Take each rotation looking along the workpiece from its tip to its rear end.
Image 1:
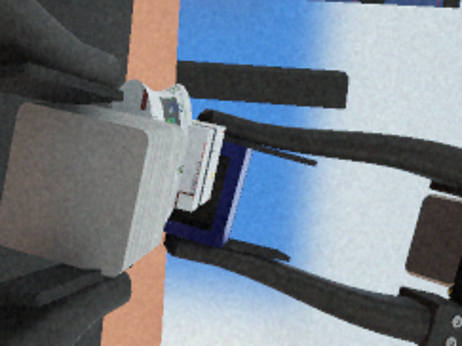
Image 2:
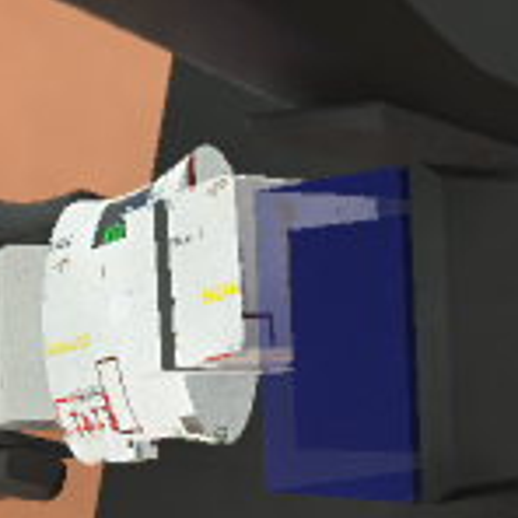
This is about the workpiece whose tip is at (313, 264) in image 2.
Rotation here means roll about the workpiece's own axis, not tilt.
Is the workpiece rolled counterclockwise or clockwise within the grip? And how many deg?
counterclockwise, 17 deg
